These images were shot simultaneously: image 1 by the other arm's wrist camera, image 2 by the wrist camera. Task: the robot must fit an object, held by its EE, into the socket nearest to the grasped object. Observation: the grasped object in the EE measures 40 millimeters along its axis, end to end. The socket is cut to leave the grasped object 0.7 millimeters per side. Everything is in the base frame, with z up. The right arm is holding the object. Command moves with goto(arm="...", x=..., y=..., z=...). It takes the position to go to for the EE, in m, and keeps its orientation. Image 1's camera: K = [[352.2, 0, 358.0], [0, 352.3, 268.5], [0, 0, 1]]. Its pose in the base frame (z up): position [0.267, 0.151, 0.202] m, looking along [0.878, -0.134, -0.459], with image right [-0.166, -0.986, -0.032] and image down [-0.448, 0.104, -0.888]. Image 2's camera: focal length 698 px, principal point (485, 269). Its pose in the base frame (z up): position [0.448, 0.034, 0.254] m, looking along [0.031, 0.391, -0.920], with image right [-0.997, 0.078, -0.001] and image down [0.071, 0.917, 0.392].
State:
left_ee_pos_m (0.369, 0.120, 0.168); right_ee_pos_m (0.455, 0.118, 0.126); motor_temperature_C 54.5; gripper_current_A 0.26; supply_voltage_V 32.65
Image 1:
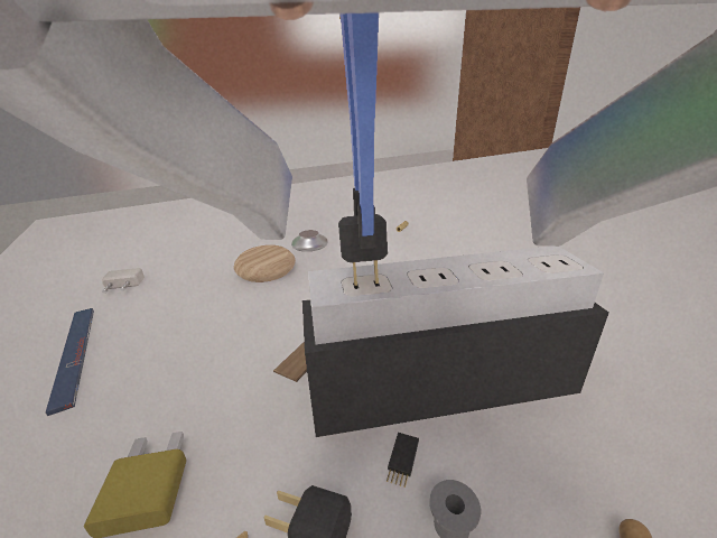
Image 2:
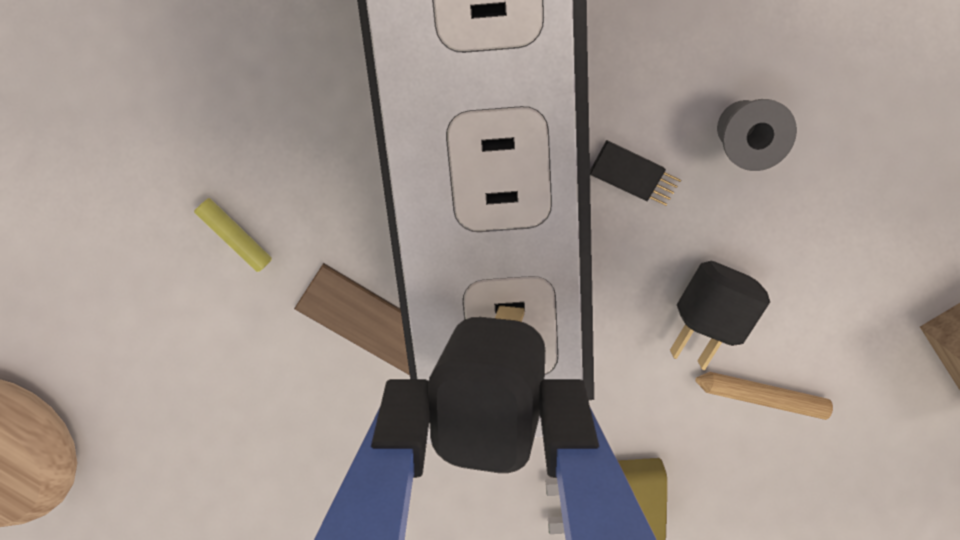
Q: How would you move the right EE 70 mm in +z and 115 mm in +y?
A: goto(arm="right", x=0.455, y=0.233, z=0.196)
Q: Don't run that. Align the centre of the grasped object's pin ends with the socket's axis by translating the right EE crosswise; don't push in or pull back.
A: goto(arm="right", x=0.455, y=0.118, z=0.126)
